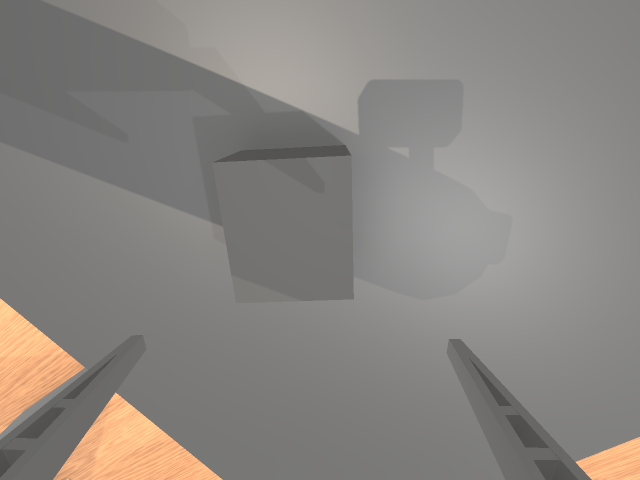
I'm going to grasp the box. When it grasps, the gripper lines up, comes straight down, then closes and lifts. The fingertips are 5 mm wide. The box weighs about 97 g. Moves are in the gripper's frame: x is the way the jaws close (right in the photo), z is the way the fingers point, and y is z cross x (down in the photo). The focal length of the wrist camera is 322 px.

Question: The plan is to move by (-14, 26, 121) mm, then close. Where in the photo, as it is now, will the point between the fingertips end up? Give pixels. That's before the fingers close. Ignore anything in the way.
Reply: (292, 259)

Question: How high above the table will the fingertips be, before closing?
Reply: 29 mm

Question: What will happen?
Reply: It's held firmly, and lifts cleanly.

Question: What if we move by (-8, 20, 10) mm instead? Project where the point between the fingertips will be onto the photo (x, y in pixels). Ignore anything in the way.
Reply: (277, 369)
